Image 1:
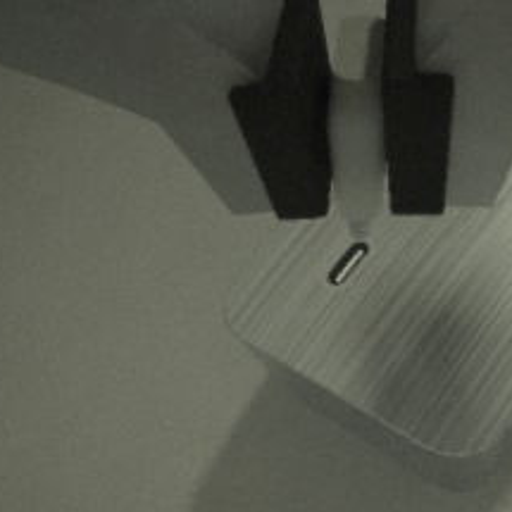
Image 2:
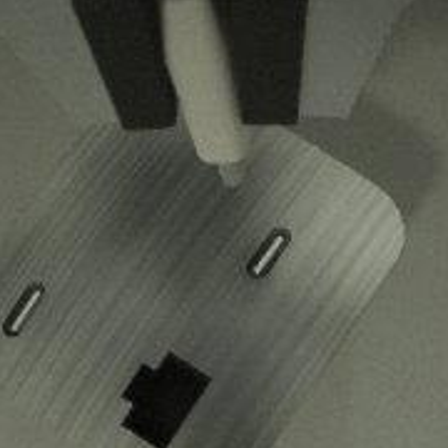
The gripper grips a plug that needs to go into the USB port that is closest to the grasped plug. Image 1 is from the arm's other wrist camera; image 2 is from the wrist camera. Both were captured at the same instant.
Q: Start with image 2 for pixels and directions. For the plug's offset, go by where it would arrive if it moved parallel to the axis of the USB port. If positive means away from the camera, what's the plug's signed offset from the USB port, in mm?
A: +4.3 mm
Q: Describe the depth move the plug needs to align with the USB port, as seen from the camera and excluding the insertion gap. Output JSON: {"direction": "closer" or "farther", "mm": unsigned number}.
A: {"direction": "closer", "mm": 4.3}
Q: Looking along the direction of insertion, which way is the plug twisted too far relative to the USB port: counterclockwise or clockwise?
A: counterclockwise
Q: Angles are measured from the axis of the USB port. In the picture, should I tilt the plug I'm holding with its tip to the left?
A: Yes
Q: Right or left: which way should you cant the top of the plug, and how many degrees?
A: Right, 10 degrees
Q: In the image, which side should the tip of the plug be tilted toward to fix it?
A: Left
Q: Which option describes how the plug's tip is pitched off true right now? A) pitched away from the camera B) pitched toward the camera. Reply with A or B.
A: B
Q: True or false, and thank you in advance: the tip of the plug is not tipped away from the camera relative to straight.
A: True
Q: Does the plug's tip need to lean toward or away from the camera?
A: It needs to lean away from the camera.
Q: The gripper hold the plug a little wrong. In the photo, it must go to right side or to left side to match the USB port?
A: Right side
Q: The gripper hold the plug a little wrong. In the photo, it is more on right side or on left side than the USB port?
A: Left side
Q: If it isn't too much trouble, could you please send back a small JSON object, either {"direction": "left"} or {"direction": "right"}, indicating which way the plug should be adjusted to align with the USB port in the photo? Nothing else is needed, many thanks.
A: {"direction": "right"}
